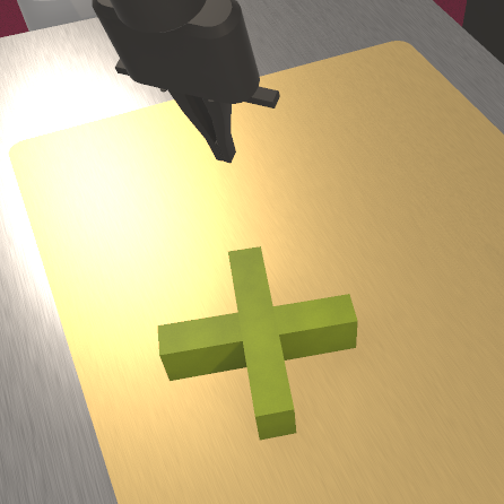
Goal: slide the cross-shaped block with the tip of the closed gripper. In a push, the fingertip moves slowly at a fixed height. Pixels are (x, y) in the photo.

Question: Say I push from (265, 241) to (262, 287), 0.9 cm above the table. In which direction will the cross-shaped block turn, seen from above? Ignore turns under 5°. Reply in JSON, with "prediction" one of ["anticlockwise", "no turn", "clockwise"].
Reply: {"prediction": "no turn"}
